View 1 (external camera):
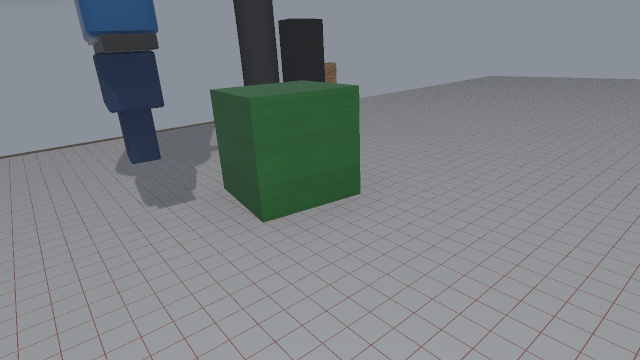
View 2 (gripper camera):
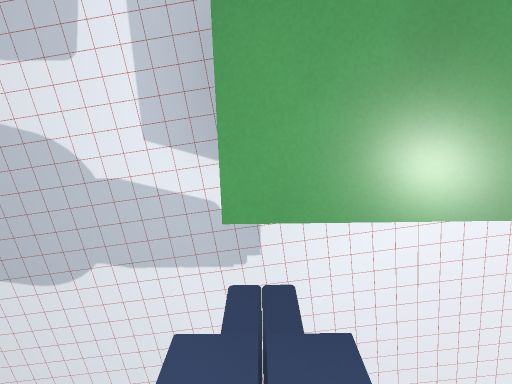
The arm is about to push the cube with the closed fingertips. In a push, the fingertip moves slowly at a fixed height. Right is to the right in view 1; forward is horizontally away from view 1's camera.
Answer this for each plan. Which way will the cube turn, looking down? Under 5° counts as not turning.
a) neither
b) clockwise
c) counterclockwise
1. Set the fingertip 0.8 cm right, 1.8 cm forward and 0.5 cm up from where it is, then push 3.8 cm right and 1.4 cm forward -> b
